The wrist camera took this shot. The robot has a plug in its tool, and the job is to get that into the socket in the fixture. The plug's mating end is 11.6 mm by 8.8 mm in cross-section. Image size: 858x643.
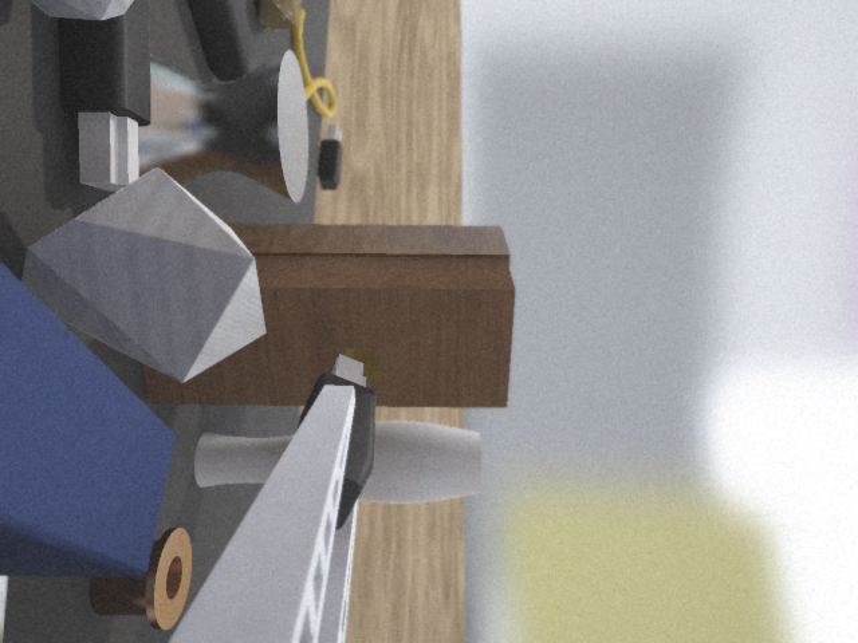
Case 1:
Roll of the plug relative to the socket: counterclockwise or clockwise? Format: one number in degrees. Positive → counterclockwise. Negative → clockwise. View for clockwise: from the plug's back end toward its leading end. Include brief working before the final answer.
Across its leading end, its midline runs from (326, 370) to (358, 383)
Matched to the socket, that would run from (324, 377) to (359, 376)
So it's rolled about 25° clockwise
Answer: -25

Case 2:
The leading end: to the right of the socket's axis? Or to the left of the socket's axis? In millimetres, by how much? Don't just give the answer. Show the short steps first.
Leading end at (342, 377), socket at (358, 367)
Gap along the axis ≈ 10.4 mm
Pushed straight in, it lands at (347, 357)
Its miss has a component of 13.6 px left
Scale that way ≈ 3.75 px/mm
Offset = 13.6 / 3.75 = 3.6 mm
Answer: 3.6 mm left

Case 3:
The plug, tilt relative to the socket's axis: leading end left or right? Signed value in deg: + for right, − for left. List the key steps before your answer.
Leading end at (342, 377)
10 mm back along its center line: (339, 396)
If it were straight, that would be at (337, 398)
The difference has a component of 2.0 px right
At about 4.22 px/mm, that's 2.0 / 4.22 = 0.5 mm
Its back end leans asin(0.5 / 10) = 3° that way, so its leading end points left
Answer: -3

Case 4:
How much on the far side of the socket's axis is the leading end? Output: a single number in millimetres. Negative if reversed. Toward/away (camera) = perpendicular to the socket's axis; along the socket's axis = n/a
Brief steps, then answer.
Leading end at (342, 377), socket at (358, 367)
Gap along the axis ≈ 10.4 mm
Pushed straight in, it lands at (347, 357)
Its miss has a component of 7.7 px to the near side
Scale that way ≈ 3.25 px/mm
Offset = 7.7 / 3.25 = 2.4 mm
Answer: -2.4
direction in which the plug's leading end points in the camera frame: [-0.05, -0.38, 0.92]
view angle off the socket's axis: 30°
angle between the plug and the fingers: 6°
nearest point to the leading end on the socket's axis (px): (354, 388)
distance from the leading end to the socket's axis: 4.3 mm
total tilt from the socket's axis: 5°
